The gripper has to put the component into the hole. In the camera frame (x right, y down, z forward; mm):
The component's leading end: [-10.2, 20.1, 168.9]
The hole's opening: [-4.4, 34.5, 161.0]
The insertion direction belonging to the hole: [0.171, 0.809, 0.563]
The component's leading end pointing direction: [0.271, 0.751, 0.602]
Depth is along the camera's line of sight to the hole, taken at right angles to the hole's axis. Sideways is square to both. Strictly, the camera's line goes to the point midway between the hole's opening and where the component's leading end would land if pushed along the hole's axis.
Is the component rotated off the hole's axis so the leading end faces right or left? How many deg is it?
right, 6.6°
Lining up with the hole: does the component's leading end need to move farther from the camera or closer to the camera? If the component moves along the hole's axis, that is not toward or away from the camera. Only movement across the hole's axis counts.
closer
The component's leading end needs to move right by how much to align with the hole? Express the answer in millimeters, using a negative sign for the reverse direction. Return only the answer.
1.1
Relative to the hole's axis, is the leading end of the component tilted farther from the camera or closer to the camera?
farther
